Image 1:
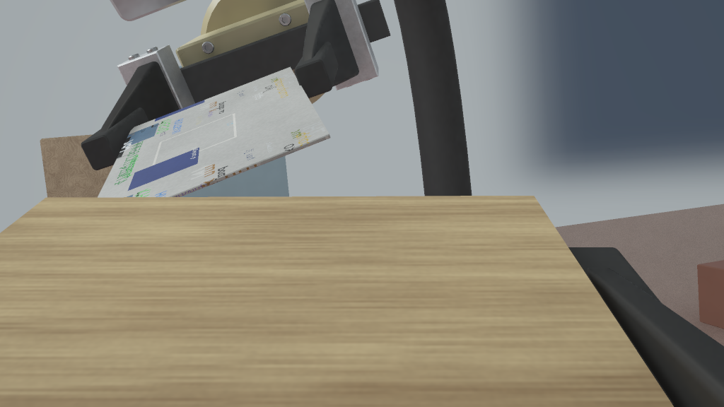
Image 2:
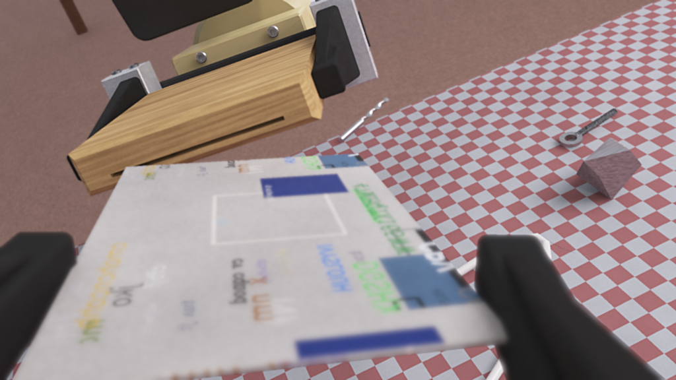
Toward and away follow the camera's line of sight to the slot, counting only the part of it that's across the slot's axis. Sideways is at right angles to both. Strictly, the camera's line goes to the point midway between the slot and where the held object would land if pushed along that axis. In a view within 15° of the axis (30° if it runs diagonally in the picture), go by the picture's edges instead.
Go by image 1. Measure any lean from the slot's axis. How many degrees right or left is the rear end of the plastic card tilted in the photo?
10° left.

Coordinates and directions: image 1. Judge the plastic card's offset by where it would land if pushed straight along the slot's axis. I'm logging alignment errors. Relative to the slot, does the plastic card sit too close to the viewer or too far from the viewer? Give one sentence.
It sits too far from the viewer.

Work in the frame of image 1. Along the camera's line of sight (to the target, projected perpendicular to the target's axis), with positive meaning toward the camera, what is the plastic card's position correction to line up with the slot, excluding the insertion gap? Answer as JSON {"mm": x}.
{"mm": 9}

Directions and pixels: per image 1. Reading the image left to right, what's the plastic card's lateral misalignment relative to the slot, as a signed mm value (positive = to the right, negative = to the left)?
-18 mm

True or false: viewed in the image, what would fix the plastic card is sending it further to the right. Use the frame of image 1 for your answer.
True

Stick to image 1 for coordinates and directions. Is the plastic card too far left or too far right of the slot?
left

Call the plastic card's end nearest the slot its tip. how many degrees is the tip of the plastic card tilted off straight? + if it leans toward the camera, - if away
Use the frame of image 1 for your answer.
+5°

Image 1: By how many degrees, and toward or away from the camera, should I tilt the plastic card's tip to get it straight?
5 degrees, away from the camera.
